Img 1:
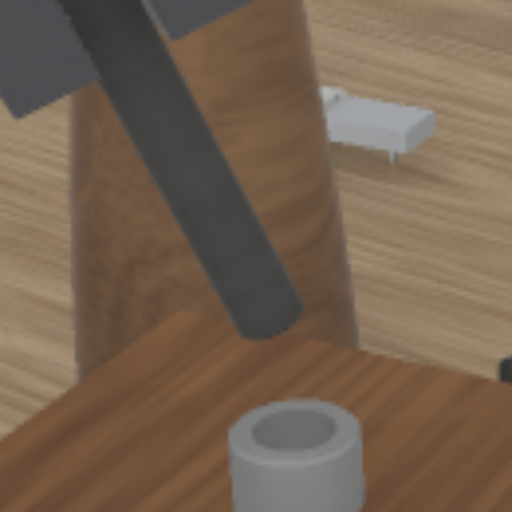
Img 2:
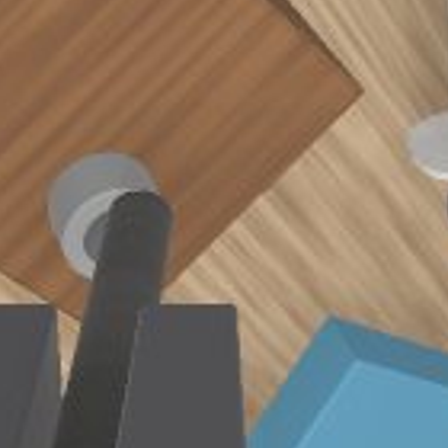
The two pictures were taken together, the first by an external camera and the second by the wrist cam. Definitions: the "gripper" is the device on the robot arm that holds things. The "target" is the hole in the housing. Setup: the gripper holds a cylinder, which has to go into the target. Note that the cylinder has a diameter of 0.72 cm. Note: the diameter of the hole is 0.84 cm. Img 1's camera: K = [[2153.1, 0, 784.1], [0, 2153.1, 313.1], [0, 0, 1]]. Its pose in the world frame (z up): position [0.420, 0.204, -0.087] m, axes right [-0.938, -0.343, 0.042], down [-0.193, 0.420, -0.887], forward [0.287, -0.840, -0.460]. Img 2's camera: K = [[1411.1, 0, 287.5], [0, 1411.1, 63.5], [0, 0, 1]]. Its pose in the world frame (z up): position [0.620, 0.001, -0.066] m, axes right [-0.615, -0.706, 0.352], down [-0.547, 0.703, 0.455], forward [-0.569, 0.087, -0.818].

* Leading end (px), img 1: [273, 322]
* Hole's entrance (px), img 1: [294, 429]
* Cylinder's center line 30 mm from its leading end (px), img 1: [135, 69]
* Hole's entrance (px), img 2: [118, 237]
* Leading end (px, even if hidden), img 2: [140, 216]
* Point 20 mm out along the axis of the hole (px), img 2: [166, 342]
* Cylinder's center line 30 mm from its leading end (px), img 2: [108, 378]
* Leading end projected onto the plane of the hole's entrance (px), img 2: [122, 178]
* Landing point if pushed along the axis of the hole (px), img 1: [279, 391]
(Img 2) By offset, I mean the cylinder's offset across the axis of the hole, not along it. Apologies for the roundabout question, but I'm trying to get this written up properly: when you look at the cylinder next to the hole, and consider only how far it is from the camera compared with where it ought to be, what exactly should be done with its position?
Move it farther from the camera
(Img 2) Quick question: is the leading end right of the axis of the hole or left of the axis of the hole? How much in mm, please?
Right, 3 mm
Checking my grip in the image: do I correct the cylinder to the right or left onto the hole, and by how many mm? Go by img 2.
Left, 3 mm
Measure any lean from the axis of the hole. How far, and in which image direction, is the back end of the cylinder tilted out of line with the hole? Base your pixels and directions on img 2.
18° to the left
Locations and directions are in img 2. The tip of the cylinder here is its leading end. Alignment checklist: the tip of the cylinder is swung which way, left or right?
right
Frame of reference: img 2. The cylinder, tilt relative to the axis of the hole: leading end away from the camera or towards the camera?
Away
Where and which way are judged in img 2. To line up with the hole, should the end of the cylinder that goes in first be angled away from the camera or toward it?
toward
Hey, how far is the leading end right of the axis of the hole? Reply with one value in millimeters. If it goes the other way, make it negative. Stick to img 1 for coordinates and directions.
-1
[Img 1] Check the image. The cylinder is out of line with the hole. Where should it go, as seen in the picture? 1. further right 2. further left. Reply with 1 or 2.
1
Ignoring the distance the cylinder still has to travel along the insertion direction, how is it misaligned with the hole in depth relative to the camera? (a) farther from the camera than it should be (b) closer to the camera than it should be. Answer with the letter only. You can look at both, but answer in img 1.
a
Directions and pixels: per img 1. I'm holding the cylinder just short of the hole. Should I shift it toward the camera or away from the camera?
I should shift it toward the camera.
